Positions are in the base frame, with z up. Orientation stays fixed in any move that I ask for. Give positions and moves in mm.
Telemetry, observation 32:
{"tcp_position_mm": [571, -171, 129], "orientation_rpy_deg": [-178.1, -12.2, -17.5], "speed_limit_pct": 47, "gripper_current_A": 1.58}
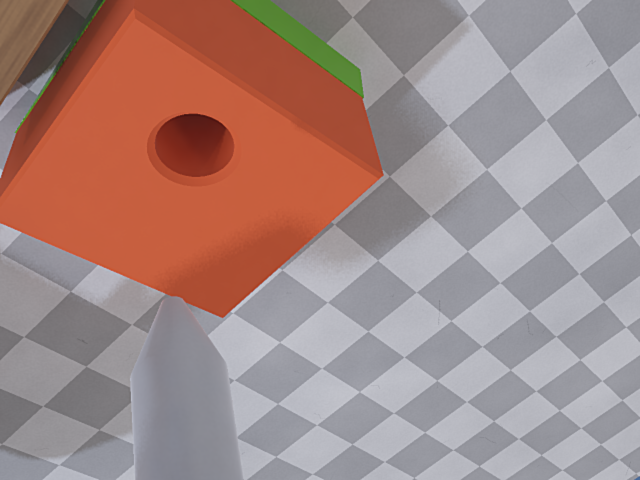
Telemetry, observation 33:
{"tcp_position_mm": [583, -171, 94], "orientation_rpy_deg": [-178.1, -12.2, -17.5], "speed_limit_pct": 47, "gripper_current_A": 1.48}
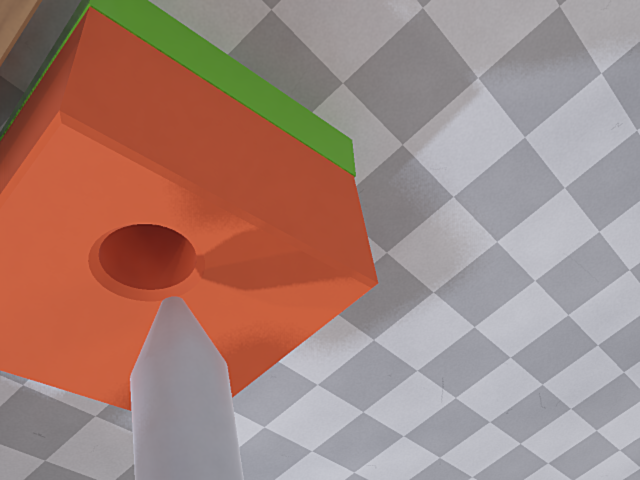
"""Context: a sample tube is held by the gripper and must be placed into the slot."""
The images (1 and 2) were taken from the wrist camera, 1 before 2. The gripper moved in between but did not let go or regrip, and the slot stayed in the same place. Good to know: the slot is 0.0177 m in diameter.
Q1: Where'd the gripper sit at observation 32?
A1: [571, -171, 129]
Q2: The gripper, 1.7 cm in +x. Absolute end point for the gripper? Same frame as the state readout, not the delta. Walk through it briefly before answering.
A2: Now at [583, -171, 94]
Move by [17, 0, 0]
x: 583 + 17 = 600
y: -171 + 0 = -171
z: 94 + 0 = 94
Answer: [600, -171, 94]
